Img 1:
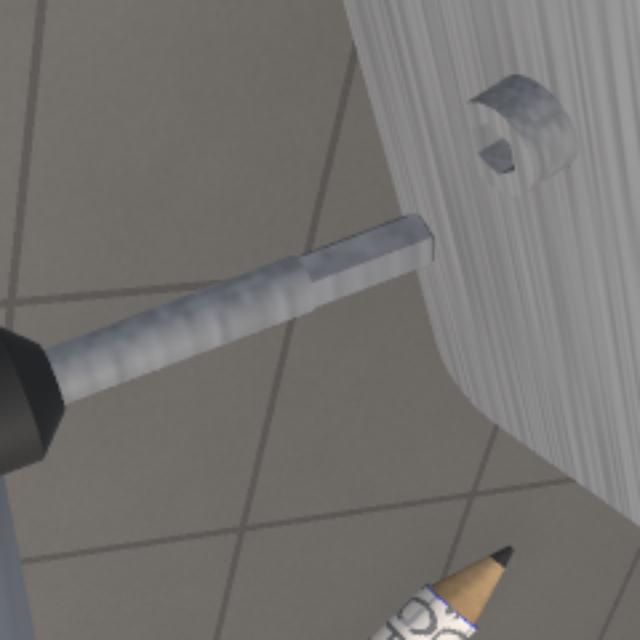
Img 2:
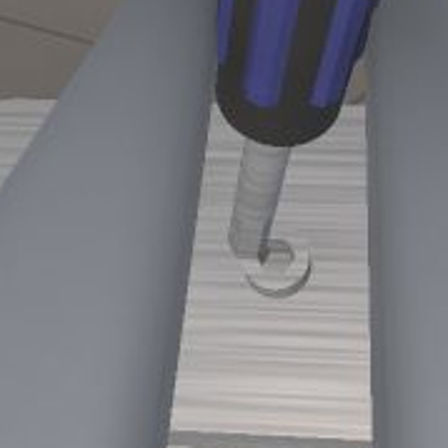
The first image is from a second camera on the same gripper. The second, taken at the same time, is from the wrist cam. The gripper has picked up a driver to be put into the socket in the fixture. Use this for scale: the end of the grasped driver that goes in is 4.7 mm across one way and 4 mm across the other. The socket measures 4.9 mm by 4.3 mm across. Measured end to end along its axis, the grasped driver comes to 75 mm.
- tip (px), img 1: [421, 237]
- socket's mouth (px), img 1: [493, 149]
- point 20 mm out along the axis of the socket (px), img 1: [270, 287]
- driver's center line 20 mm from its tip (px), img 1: [180, 329]
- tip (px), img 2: [246, 243]
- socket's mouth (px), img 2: [275, 255]
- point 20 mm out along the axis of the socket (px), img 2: [262, 196]
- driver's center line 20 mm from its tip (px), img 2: [264, 162]
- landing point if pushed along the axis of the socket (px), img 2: [252, 265]
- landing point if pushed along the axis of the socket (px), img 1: [510, 182]
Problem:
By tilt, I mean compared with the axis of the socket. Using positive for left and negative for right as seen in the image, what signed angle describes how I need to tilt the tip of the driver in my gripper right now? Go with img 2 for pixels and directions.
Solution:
-11.1°
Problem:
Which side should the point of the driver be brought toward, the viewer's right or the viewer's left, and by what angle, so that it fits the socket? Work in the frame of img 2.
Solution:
The viewer's right, 11.1°
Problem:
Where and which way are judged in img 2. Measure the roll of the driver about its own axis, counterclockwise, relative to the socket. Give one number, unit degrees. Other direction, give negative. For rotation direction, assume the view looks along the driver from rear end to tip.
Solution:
0.0
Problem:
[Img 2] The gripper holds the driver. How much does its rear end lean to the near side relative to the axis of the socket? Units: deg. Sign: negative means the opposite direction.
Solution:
-2.7
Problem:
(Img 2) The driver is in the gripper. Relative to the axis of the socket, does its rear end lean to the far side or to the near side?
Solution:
far side
